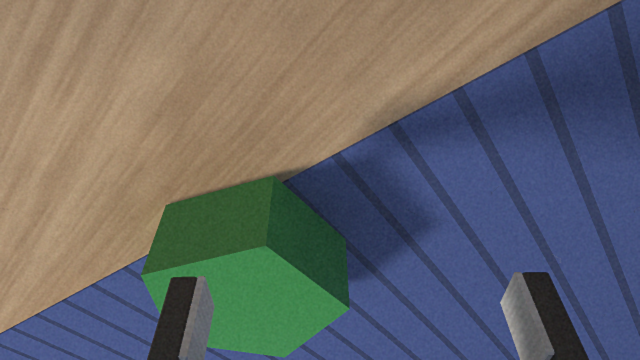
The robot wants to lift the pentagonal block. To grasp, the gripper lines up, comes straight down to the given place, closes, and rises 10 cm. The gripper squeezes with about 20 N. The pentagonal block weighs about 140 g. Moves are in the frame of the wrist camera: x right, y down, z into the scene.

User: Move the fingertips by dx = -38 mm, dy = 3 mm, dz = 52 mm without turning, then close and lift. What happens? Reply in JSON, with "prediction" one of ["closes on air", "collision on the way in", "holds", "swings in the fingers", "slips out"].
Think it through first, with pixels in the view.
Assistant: Open fingertips: (150, 268) and (363, 265)
Their height above the table: 19 mm
Way in: clear.
The fingers overlap it by 17 mm from their tips.
Width at the pads: 76 mm
Once gripped, the pads press on it head-on.
Weight: about 140 g
Center of mass: (249, 273), 6 mm horizontally from the middle of where it's gripped
The pads can hold that.
Answer: {"prediction": "holds"}
